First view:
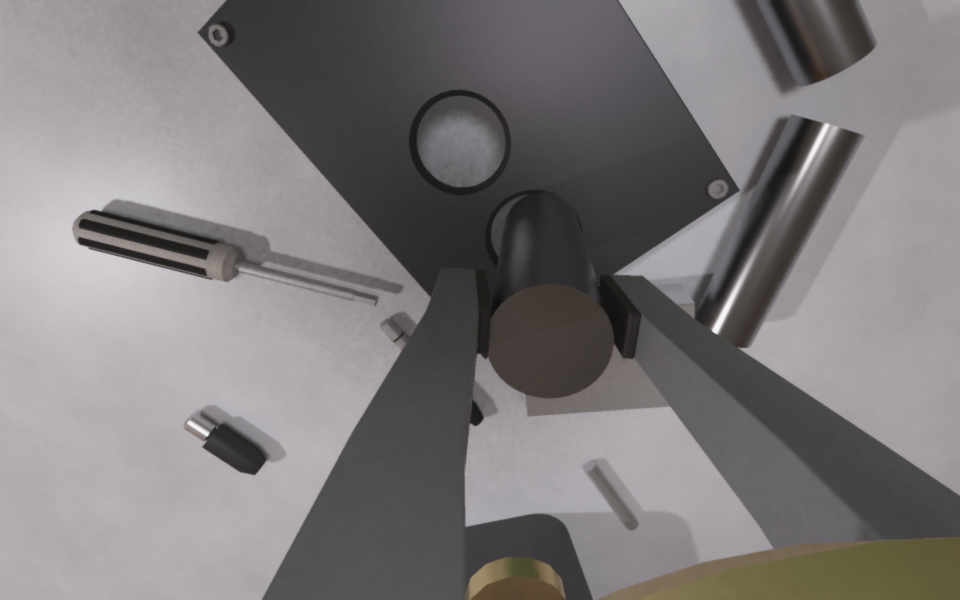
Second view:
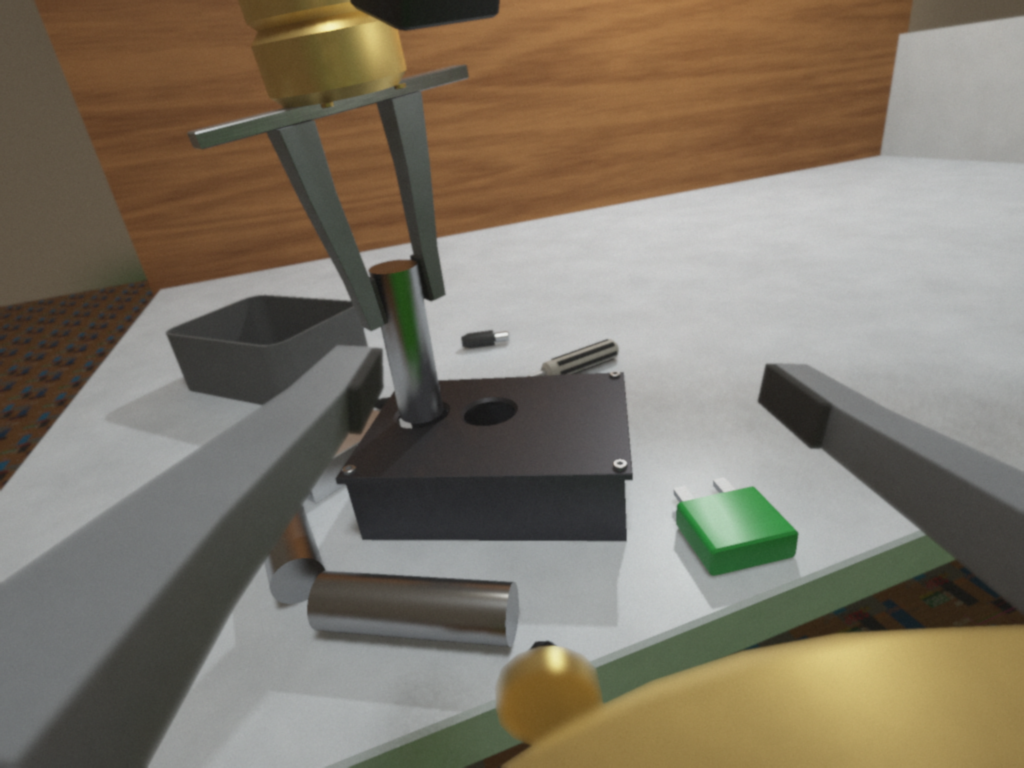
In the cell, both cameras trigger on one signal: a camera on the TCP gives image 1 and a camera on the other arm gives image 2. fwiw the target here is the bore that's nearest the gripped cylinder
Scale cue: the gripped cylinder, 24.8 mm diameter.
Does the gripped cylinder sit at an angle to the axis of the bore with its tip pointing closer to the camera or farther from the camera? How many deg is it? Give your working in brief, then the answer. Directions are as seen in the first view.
Tip at (541, 229)
50 mm back along its center line: (544, 280)
If it were straight, that would be at (544, 285)
The difference has a component of 4.4 px closer to the camera
At about 3.66 px/mm, that's 4.4 / 3.66 = 1.2 mm
Its tail end leans asin(1.2 / 50) = 1° that way, so its tip points farther from the camera
Answer: farther, 1°
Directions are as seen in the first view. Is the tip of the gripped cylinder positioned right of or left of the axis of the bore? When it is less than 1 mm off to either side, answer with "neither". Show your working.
Tip at (541, 229), bore at (533, 238)
Gap along the axis ≈ 3.3 mm
Pushed straight in, it lands at (540, 226)
Its miss has a component of 8.0 px right
Scale that way ≈ 2.94 px/mm
Offset = 8.0 / 2.94 = 2.7 mm
Answer: right
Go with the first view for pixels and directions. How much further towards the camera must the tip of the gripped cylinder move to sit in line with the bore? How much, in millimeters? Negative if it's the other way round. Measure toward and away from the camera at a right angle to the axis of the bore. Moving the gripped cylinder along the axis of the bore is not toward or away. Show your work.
The first view: tip at (541, 229), bore at (533, 238)
The second view: tip at (421, 412), bore at (422, 413)
Let g be the gap along the axis, d the offset away from the first view's camera, and s the offset to the right in the first view
s ≈ 2.7 mm
In the first view it looks -2.9 mm out along the axis: 0.3 g + 0.95 d - 0.02 s = -2.9
In the second view it looks 0.7 mm out along the axis: 0.89 g + 0.38 d - 0.26 s = 0.7
Solving: g = 3.3 mm, d = -4.0 mm
Answer: -4.0
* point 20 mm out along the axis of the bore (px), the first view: (533, 257)
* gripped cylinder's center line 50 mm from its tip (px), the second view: (405, 331)
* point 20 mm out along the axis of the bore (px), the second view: (415, 382)
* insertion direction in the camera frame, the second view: [0.11, 0.89, 0.44]
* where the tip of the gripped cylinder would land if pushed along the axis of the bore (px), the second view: (422, 417)
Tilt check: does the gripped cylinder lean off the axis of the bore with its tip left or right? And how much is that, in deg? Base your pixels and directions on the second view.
left, 1°
